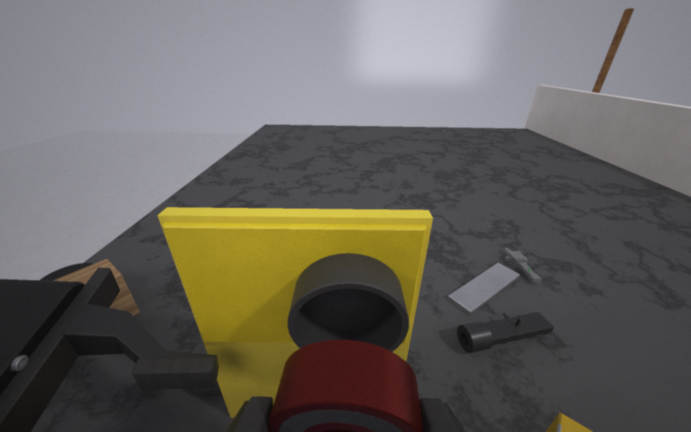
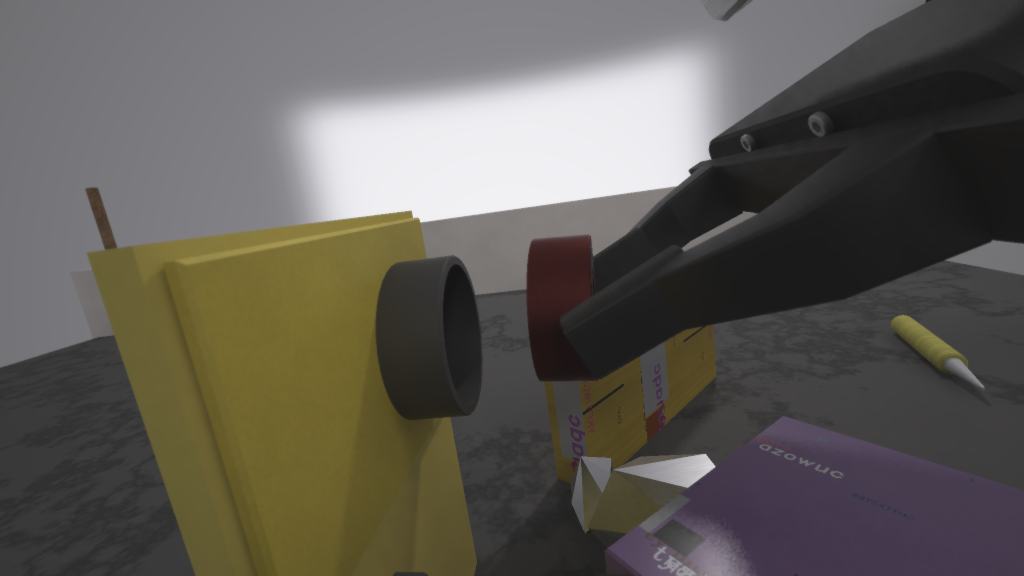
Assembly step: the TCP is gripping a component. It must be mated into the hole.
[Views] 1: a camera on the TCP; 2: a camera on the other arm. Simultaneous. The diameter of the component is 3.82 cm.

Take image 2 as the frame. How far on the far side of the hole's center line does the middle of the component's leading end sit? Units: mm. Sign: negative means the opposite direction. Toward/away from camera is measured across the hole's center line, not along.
-1.2
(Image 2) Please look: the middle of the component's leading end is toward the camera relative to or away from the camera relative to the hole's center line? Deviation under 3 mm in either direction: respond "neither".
neither
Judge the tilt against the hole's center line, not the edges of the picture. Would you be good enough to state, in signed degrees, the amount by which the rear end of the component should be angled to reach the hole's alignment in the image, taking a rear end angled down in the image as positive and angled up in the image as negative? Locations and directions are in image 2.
-4°
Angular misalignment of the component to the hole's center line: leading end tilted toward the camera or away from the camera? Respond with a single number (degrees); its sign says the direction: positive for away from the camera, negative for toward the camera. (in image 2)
4
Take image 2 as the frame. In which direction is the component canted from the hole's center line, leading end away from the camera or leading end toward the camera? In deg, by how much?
away, 4°
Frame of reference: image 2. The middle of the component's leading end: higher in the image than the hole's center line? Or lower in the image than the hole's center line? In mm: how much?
higher, 4.4 mm
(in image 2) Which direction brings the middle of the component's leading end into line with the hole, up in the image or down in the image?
down
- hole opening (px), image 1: (348, 328)
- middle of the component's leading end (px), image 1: (348, 381)
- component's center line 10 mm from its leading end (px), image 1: (345, 420)
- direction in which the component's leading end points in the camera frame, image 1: [0.09, -0.52, 0.85]
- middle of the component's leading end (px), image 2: (539, 309)
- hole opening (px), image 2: (464, 333)
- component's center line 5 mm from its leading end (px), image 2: (557, 308)
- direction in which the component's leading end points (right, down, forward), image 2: [-0.98, 0.06, 0.21]
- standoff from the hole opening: 21.6 mm
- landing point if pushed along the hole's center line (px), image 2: (462, 317)
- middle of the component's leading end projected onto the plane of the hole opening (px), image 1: (348, 320)
